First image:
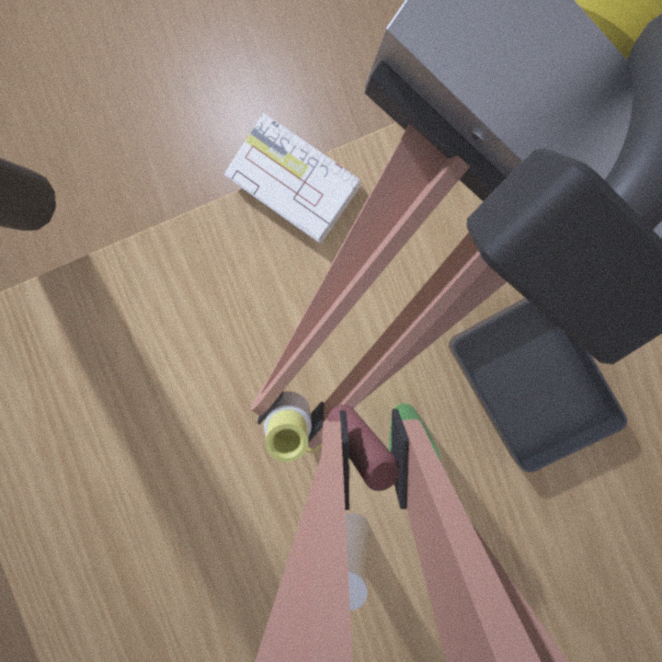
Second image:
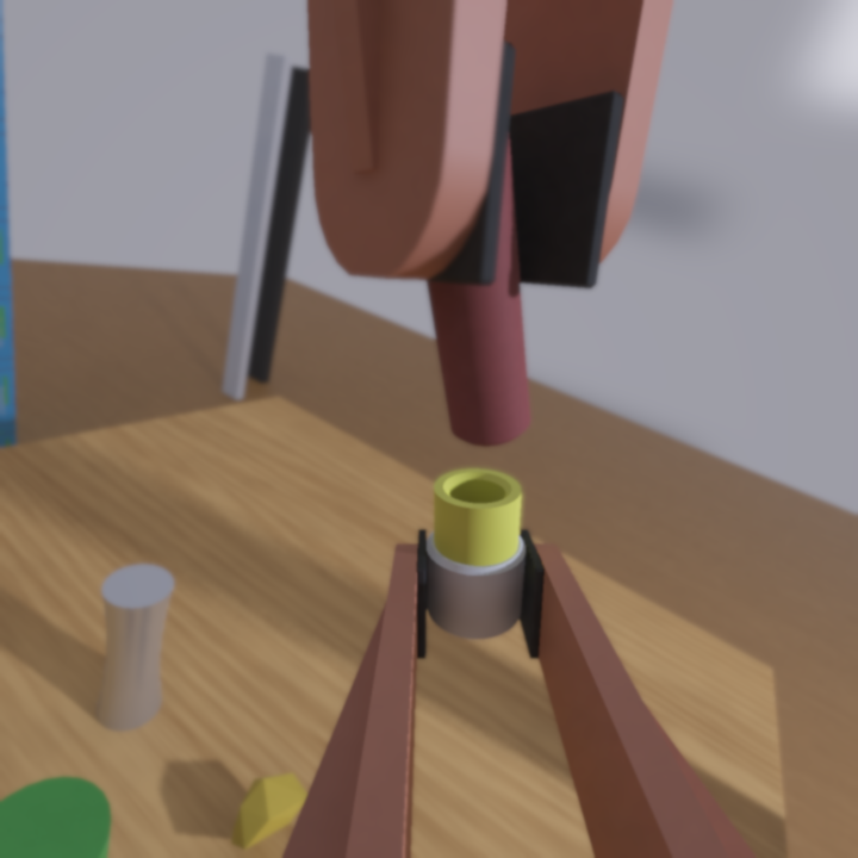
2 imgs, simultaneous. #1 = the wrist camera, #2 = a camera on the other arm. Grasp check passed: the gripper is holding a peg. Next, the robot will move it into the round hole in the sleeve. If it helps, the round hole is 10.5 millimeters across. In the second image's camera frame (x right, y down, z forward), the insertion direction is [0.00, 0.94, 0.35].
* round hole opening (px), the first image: (286, 443)
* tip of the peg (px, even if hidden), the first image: (341, 417)
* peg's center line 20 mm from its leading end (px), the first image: (364, 449)
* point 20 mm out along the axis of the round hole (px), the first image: (284, 475)
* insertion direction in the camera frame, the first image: [-0.08, -0.25, 0.96]
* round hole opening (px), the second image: (477, 486)
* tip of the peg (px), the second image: (491, 430)
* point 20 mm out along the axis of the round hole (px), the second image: (480, 381)
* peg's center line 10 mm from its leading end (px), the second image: (481, 351)
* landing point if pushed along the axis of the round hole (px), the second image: (484, 581)
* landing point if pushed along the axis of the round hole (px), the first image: (334, 389)
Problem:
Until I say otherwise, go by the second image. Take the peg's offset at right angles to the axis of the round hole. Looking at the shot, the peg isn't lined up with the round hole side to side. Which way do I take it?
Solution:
Left
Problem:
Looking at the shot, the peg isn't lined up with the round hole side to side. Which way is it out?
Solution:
Right
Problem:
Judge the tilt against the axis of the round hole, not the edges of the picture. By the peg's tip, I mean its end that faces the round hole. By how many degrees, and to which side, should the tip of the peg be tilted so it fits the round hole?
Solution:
8° to the left
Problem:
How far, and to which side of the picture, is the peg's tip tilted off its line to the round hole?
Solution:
8° to the right
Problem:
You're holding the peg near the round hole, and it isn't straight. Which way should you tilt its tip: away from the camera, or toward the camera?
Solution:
toward
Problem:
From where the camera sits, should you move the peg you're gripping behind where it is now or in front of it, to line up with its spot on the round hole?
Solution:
Behind
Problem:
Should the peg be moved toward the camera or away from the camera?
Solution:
away from the camera
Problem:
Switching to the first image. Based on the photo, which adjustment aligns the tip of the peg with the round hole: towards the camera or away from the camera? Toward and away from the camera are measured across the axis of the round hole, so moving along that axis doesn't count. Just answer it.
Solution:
away
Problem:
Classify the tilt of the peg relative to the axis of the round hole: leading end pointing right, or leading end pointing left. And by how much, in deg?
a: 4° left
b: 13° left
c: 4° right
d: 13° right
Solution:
b
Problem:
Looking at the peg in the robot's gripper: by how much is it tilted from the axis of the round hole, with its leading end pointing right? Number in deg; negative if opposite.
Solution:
-13
